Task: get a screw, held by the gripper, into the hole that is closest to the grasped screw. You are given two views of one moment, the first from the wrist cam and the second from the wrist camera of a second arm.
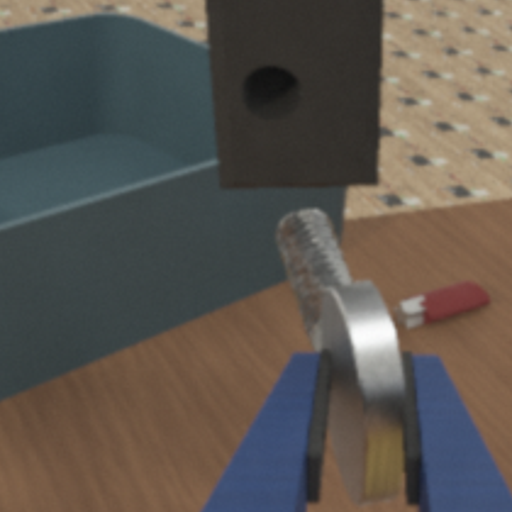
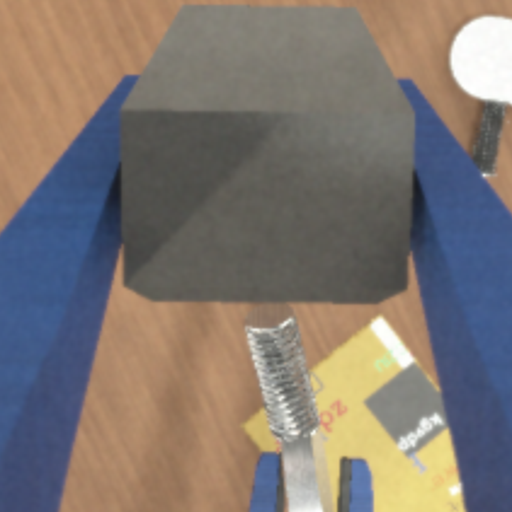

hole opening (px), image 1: (271, 93)
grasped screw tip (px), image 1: (303, 229)
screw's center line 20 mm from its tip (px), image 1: (339, 335)
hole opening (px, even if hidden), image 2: (239, 159)
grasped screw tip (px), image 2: (269, 315)
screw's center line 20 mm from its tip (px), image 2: (295, 427)
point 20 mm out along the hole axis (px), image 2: (238, 297)
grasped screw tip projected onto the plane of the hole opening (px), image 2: (271, 148)
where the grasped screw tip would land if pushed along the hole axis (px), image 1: (301, 131)
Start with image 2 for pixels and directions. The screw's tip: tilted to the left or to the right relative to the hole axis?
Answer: left
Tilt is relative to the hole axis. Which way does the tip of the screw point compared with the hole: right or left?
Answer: Left
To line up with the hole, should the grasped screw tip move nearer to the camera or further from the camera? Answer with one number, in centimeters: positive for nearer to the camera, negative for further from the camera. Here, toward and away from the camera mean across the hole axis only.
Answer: 0.66
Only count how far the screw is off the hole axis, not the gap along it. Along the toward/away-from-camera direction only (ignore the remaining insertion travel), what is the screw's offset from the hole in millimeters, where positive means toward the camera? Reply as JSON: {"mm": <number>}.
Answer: {"mm": -6.6}
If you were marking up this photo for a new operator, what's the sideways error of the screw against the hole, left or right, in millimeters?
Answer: Right, 4.4 mm
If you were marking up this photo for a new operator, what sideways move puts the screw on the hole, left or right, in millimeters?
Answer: Left, 4.4 mm
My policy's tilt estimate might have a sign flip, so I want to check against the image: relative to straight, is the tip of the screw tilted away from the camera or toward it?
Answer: The tip is tilted toward the camera.
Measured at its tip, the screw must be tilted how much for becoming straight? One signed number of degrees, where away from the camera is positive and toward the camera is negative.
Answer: +7.3°
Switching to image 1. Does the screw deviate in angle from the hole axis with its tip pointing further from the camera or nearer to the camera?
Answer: nearer
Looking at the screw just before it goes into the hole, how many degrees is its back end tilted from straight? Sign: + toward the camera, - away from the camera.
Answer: -7.0°
